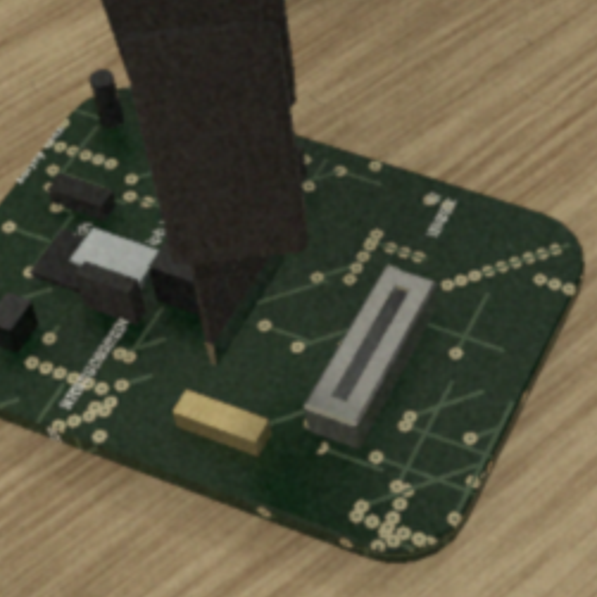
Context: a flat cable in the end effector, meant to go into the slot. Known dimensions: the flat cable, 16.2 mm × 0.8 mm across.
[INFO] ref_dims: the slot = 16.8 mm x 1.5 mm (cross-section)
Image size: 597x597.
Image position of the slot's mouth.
(371, 341)
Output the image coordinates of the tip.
(248, 310)
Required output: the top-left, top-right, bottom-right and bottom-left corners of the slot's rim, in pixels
(396, 286), (407, 290), (345, 399), (333, 395)
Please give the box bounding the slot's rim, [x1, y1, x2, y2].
[333, 286, 407, 399]
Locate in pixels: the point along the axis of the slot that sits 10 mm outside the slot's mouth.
(365, 290)
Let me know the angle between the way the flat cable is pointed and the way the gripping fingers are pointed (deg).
0.0 degrees
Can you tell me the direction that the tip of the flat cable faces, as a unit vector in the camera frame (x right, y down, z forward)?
[0.00, 0.67, 0.75]
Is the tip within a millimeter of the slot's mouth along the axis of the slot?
no
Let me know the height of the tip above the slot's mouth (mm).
6.8 mm
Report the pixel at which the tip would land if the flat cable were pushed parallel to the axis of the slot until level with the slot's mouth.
(255, 345)
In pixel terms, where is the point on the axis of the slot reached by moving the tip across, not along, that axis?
(367, 307)
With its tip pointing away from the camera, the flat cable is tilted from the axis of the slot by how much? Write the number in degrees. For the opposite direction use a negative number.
0.0
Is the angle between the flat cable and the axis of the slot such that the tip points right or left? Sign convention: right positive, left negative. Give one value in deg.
0.0
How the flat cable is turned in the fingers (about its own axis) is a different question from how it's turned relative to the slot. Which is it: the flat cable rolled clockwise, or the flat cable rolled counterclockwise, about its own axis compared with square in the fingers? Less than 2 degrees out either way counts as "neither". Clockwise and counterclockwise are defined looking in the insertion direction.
clockwise
